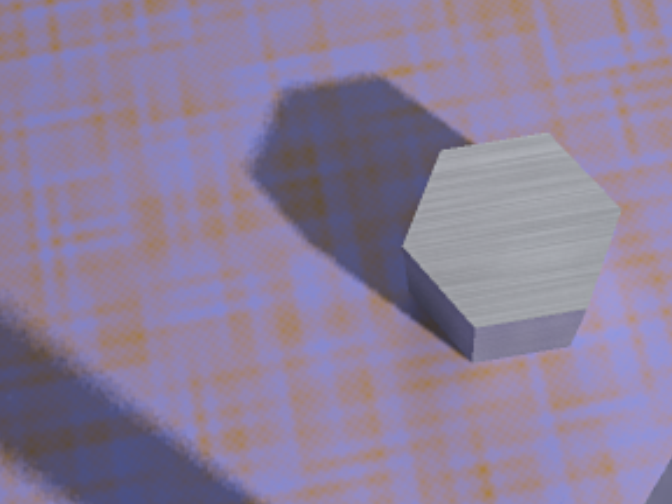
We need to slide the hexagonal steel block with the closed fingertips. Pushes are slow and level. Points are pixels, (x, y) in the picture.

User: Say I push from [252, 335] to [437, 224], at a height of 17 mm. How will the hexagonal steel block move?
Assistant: It slides, and turns clockwise by about 20° (seen from above).
